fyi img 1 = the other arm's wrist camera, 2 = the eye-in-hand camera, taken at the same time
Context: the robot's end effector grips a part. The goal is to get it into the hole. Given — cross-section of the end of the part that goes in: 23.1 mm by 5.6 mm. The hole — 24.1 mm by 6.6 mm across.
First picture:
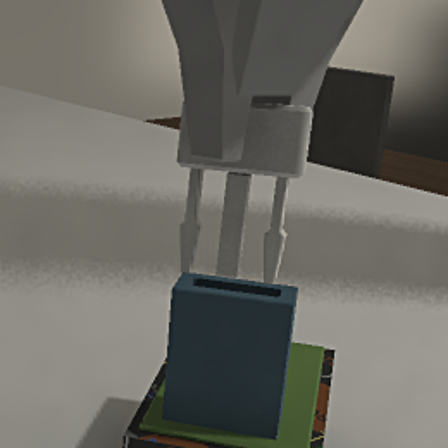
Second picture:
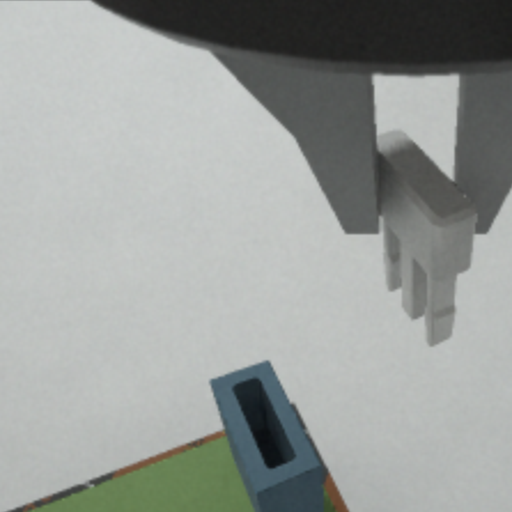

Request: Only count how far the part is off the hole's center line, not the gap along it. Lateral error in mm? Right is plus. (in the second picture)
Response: 34.4 mm
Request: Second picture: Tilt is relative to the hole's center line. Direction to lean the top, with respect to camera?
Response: Away from the camera.
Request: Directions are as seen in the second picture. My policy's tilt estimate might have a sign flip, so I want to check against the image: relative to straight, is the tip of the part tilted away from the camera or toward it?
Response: The tip is tilted away from the camera.
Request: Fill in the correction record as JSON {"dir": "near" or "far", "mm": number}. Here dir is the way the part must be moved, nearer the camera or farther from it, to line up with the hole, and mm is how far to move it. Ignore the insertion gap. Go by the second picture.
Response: {"dir": "near", "mm": 19.0}
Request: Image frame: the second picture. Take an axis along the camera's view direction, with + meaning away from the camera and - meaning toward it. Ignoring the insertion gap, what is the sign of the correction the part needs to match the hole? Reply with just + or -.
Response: -
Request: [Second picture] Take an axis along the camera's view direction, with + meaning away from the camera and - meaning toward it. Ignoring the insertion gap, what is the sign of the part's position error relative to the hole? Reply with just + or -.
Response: +
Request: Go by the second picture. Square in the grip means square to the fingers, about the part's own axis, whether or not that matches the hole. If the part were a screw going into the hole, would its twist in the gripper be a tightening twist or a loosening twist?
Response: It would be a loosening twist of 30 degrees.
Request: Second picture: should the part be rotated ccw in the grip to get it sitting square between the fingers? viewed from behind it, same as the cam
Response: no
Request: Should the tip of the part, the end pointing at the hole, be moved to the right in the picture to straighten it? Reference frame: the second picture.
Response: No
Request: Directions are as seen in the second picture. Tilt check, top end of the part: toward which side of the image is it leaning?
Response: Left
